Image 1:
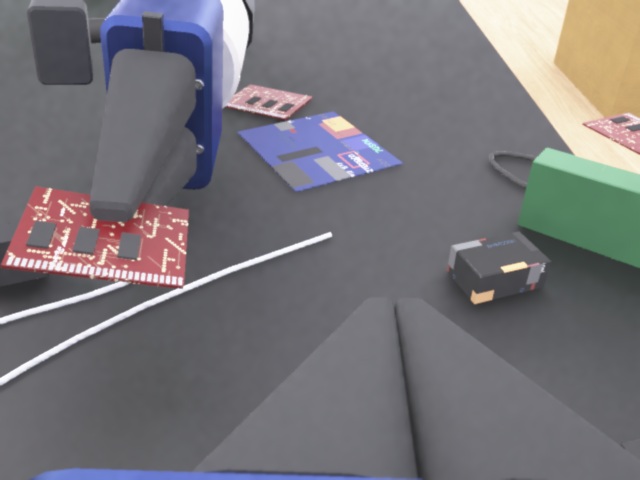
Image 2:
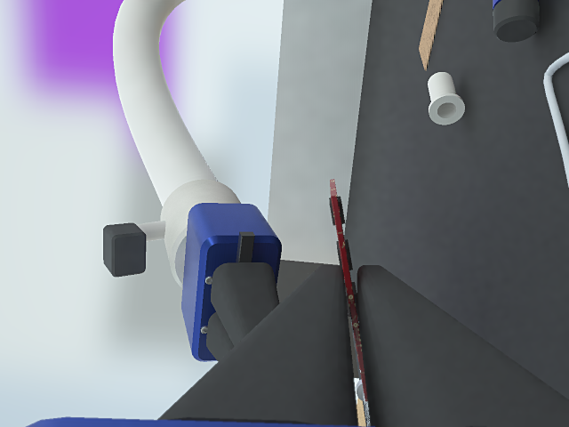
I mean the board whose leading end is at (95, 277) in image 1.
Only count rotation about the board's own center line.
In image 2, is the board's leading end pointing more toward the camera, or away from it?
away
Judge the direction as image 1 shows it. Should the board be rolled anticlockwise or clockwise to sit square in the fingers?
anticlockwise
